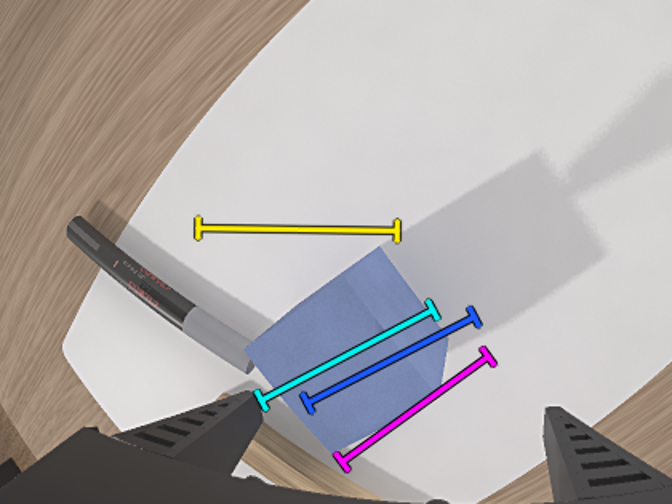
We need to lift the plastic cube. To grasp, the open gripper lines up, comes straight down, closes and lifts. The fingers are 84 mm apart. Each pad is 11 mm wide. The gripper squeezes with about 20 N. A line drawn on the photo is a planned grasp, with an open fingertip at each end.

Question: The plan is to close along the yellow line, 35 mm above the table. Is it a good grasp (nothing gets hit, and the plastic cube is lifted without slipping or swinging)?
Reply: No.
